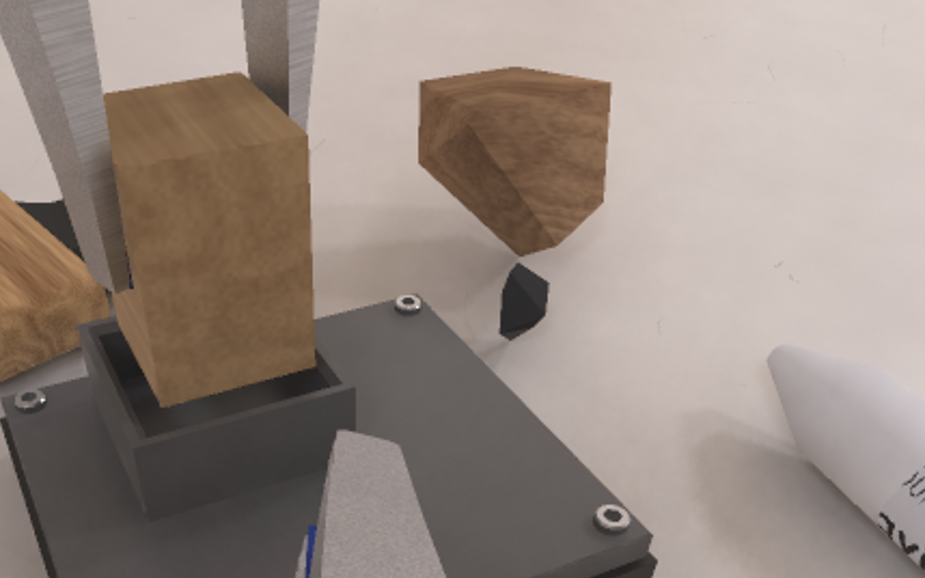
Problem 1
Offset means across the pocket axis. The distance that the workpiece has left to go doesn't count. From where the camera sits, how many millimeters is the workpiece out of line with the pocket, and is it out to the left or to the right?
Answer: 1.0 mm, to the right
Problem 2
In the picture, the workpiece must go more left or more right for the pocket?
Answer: More left
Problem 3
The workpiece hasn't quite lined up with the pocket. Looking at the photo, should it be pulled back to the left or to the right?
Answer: It should be pulled back to the left.
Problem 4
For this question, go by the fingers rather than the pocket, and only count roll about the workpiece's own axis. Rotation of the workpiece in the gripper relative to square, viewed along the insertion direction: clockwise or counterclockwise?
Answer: Clockwise
